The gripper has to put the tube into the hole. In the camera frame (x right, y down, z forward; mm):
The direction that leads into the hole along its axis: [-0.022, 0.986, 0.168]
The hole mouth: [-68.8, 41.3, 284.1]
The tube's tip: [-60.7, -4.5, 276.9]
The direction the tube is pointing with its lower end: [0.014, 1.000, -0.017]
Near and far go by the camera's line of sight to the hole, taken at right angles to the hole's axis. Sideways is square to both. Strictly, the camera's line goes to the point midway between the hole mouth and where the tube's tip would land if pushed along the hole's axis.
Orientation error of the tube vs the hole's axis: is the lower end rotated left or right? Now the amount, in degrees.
0°
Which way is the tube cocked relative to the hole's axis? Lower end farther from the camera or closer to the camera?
Closer
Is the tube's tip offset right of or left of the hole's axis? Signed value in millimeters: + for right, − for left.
7.1
